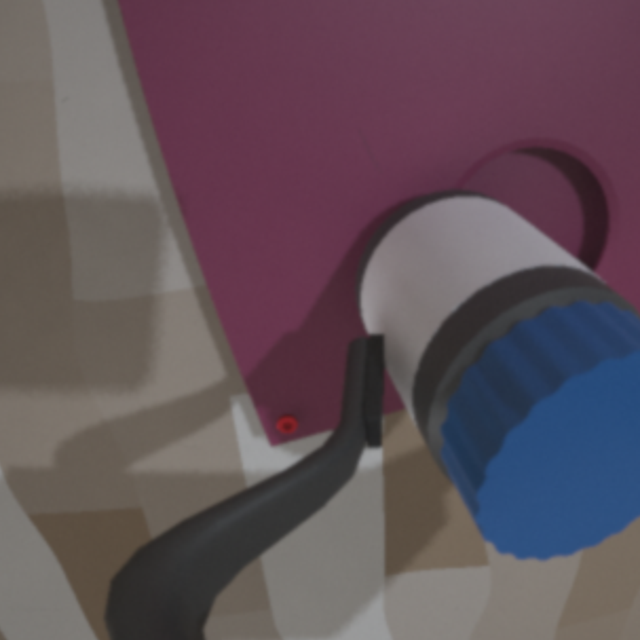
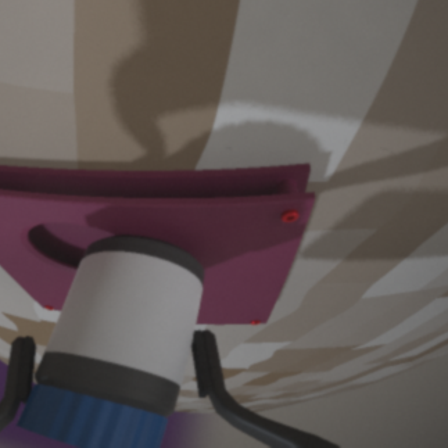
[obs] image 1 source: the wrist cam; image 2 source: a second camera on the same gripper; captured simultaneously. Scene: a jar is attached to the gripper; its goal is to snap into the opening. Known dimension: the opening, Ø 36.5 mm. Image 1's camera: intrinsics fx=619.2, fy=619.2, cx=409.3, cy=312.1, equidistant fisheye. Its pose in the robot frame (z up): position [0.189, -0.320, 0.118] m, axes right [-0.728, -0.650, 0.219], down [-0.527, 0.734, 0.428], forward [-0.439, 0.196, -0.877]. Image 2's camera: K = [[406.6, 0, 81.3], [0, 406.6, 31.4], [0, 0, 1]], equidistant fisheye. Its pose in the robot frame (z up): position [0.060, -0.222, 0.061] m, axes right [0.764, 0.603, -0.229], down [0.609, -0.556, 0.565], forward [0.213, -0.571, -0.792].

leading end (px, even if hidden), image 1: (442,274)
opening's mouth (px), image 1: (533,237)
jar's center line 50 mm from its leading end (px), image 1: (576,436)
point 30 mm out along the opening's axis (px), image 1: (606,300)
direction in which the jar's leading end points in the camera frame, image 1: [-0.30, -0.47, 0.83]
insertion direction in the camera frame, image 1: [-0.22, -0.43, 0.88]
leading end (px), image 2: (145,262)
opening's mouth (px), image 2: (83,254)
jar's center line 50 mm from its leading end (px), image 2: (92,425)
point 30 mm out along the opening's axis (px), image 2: (57,343)
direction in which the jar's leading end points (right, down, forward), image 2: [0.32, -0.51, 0.80]
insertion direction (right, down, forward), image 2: [0.23, -0.57, 0.79]
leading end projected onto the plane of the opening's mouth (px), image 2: (146,256)
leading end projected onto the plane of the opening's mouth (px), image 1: (440,270)
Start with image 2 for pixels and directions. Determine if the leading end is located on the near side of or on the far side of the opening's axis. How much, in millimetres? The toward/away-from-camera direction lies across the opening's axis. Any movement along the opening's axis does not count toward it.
near side, 6.9 mm
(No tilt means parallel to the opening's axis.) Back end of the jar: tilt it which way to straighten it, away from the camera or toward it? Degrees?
Away from the camera, 3°
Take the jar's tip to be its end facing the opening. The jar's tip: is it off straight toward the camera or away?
Away, by 3°.
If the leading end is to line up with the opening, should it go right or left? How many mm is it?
left, 18.7 mm
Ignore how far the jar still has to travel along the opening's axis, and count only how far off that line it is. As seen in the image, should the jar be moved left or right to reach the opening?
Left
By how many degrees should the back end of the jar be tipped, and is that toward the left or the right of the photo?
5°, toward the right.
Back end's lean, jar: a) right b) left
b
